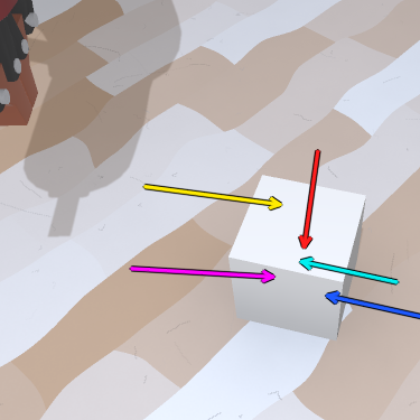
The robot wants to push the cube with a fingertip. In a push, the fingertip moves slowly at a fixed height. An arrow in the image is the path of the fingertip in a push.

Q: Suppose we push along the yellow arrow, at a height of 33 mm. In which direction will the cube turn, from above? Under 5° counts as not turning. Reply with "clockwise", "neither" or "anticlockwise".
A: clockwise
